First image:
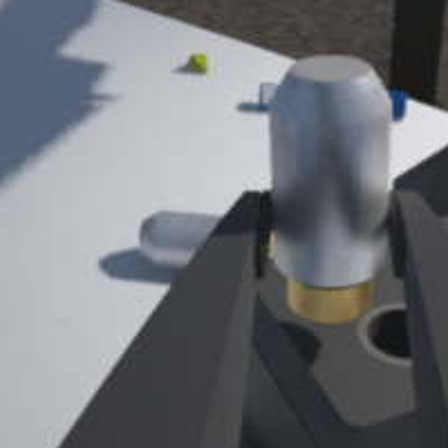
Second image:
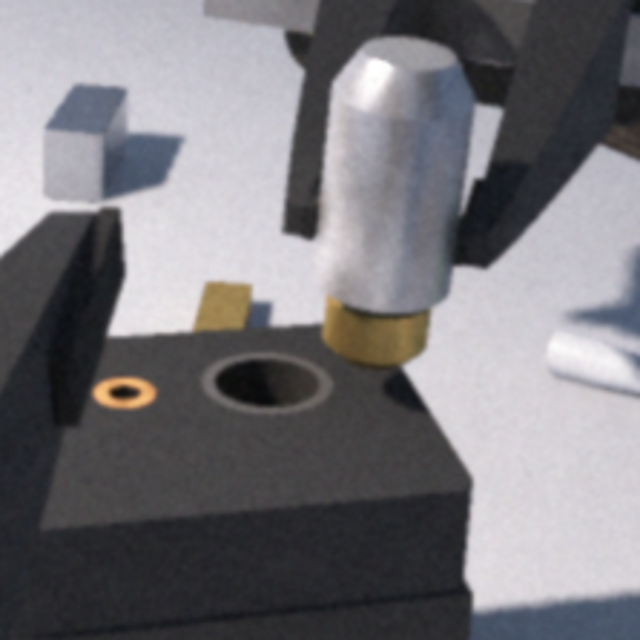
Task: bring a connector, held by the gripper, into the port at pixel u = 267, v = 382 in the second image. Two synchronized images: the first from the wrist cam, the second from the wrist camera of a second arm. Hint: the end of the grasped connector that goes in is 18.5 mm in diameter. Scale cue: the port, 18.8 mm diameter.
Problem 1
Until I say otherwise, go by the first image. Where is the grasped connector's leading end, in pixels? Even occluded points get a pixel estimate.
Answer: [329, 308]
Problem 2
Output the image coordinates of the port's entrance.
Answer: [407, 333]
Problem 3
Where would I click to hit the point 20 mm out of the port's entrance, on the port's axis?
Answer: [416, 262]
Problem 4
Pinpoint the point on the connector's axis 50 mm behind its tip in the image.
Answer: [330, 96]
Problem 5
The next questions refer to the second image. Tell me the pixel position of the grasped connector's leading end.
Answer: [373, 351]
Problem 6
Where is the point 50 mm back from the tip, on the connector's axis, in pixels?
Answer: [405, 85]
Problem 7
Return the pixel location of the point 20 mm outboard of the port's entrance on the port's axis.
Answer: [273, 279]
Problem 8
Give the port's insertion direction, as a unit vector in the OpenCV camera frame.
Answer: [-0.07, 0.95, 0.30]
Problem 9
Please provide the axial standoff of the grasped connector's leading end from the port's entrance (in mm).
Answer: 8.0 mm
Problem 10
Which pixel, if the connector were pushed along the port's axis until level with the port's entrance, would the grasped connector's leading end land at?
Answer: [370, 392]
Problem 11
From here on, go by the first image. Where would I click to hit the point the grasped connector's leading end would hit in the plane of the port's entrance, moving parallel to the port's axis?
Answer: [328, 335]
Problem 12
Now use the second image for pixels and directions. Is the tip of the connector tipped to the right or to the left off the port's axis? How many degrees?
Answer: left, 2°
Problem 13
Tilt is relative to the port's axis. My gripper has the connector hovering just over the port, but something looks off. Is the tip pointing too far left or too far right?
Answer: Too far left.
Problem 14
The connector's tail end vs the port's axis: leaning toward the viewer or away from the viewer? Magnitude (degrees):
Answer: toward, 2°
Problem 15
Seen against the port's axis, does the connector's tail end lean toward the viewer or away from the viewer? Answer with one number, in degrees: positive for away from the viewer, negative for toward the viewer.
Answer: -2
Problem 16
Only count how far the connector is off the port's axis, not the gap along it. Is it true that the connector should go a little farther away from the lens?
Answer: Yes
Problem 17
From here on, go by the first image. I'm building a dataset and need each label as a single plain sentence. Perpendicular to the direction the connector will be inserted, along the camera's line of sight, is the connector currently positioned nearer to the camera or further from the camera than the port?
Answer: It is positioned nearer to the camera.
